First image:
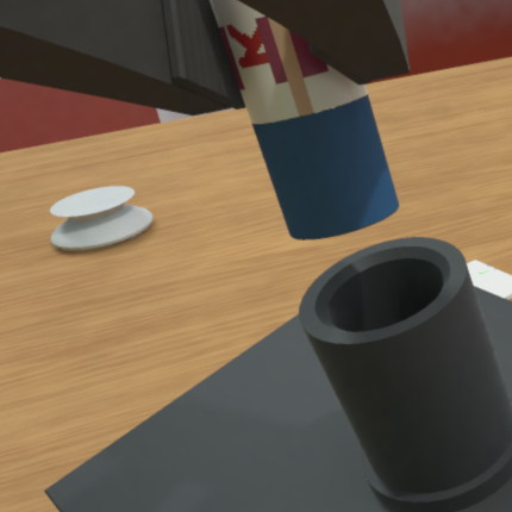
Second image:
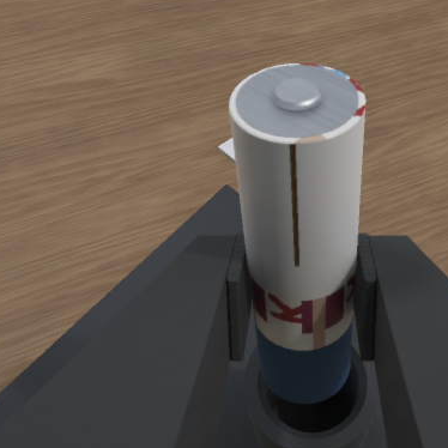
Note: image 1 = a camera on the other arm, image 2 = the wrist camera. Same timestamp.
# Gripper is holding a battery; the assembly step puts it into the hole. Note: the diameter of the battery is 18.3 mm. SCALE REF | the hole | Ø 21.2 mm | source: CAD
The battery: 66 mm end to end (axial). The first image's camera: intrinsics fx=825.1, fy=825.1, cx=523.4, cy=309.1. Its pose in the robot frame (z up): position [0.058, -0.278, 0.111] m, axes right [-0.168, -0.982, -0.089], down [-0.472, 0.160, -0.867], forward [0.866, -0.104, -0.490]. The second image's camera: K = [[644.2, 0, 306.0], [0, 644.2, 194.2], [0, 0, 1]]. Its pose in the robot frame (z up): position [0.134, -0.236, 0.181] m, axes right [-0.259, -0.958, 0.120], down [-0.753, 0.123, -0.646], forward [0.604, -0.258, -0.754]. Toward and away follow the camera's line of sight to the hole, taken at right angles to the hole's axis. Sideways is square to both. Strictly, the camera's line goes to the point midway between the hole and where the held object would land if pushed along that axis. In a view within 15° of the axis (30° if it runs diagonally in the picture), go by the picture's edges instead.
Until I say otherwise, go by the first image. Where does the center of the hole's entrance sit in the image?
(382,286)
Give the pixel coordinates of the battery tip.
(345,221)
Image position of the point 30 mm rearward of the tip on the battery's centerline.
(286,32)
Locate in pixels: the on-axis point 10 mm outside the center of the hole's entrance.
(363,238)
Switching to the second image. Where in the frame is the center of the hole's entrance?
(312,381)
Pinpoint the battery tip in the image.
(305,363)
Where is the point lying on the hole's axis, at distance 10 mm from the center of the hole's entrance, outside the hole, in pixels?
(312,367)
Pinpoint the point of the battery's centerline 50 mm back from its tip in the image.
(299,181)
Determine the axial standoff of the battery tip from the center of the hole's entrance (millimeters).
14.0 mm
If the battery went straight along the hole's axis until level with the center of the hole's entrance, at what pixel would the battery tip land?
(305,383)
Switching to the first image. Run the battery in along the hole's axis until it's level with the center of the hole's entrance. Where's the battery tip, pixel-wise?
(373,289)
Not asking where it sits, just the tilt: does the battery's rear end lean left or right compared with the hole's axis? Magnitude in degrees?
Right, 5°
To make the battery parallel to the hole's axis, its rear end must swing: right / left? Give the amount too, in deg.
Left, 5°
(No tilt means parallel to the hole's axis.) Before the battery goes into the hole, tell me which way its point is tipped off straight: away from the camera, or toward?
Toward
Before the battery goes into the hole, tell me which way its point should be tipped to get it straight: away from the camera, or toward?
Away
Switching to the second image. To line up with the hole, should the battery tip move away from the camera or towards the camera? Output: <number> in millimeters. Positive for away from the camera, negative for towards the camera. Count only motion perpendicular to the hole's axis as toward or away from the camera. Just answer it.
0.4
